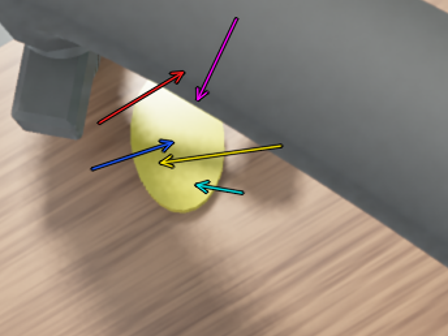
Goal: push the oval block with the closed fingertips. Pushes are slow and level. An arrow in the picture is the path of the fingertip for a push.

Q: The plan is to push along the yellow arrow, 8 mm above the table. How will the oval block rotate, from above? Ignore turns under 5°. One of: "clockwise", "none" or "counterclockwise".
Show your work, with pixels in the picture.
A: The push goes from [280, 145] to [161, 162].
In the picture, it goes mostly left.
The center of mass is at [177, 140].
The push's line passes below the center of mass.
Pushing left, below the center of mass, turns it clockwise.
Answer: clockwise
